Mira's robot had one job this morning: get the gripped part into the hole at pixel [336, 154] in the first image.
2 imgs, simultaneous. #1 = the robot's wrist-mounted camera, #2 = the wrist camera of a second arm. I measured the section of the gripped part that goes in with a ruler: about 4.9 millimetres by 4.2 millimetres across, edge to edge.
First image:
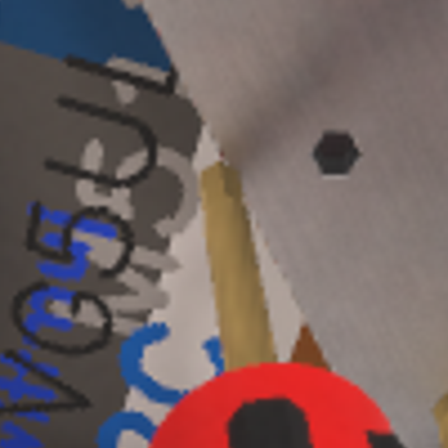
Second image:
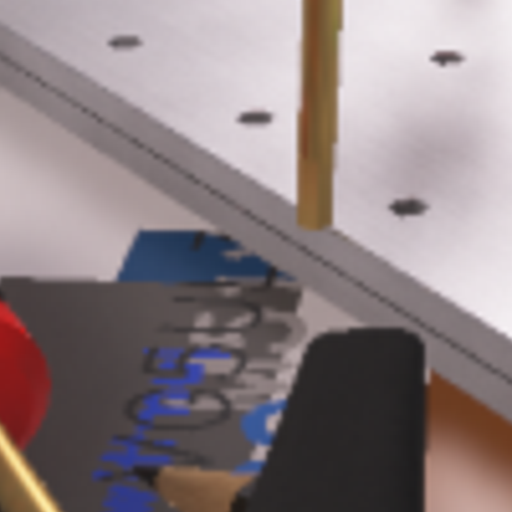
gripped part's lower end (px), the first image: [219, 181]
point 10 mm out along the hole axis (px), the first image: [341, 192]
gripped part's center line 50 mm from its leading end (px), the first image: [260, 418]
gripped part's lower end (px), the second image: [313, 223]
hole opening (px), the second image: [408, 207]
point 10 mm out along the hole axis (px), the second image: [407, 136]
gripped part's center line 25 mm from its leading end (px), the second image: [321, 40]
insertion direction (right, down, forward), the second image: [-0.01, 0.86, 0.52]
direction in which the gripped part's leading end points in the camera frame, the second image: [-0.08, 0.86, 0.51]
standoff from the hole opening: 0.3 mm
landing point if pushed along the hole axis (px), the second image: [313, 226]
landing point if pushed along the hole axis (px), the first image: [219, 180]

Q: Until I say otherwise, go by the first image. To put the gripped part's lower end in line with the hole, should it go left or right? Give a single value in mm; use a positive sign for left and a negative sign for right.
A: -13.0

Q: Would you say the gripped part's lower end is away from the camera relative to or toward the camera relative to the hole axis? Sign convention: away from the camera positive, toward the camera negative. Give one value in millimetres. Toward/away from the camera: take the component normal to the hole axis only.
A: 1.7

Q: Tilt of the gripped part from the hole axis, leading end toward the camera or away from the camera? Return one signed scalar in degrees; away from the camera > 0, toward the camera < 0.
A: -1

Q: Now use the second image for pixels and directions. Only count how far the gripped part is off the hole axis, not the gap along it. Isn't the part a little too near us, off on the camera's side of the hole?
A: Yes

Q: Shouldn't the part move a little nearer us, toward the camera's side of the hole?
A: No
